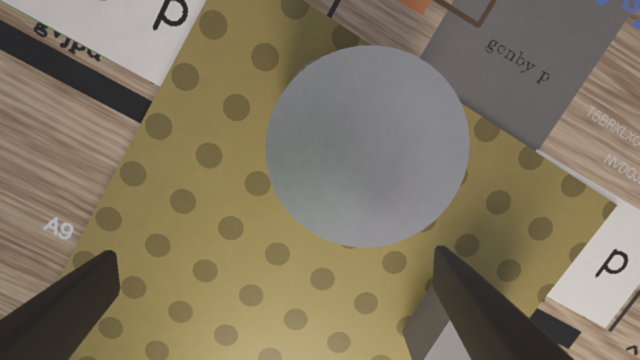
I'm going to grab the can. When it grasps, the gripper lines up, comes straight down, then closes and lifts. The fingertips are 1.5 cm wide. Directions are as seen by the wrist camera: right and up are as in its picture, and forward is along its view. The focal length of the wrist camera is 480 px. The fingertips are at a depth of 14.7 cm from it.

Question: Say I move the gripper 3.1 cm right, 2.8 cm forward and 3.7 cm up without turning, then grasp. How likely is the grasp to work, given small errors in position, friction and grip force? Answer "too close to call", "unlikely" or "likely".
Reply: too close to call

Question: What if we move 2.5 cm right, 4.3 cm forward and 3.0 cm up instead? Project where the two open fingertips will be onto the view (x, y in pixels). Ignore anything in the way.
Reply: (228, 172) and (471, 170)

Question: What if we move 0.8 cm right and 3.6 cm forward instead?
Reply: (179, 253) and (432, 249)

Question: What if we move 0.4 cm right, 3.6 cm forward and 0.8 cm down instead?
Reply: (168, 274) and (420, 270)

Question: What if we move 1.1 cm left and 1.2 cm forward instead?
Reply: (99, 264) and (390, 259)
